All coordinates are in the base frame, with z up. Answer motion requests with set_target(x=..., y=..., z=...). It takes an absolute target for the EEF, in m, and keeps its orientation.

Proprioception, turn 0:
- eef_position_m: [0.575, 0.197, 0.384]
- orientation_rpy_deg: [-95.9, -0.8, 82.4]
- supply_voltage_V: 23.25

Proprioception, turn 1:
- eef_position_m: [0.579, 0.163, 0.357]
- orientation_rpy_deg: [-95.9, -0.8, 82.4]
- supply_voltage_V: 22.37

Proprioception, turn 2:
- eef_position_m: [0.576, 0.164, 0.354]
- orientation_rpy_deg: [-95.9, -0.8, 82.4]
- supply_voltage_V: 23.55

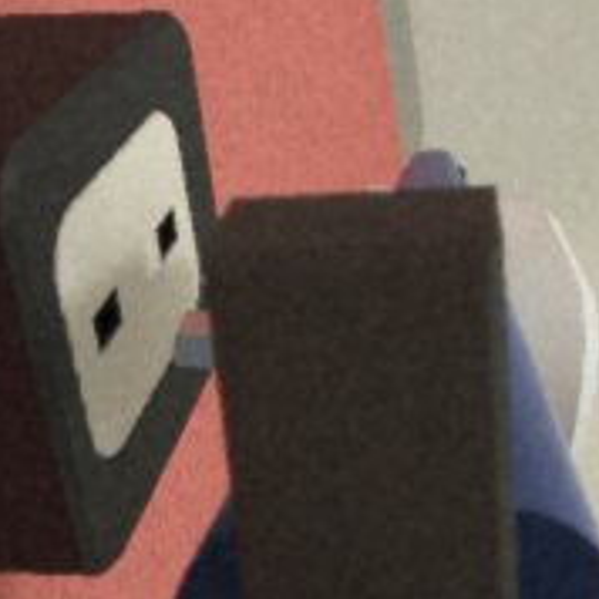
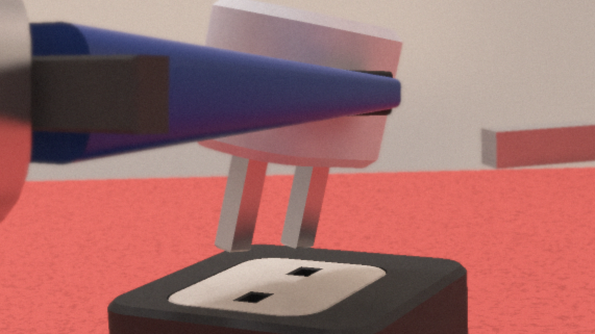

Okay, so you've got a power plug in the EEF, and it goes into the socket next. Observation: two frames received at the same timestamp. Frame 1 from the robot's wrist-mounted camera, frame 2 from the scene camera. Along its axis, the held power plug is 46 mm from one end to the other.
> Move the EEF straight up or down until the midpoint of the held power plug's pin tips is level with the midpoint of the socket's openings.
set_target(x=0.576, y=0.164, z=0.345)

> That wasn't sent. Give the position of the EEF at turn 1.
[0.579, 0.163, 0.357]

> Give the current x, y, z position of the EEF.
[0.576, 0.164, 0.354]
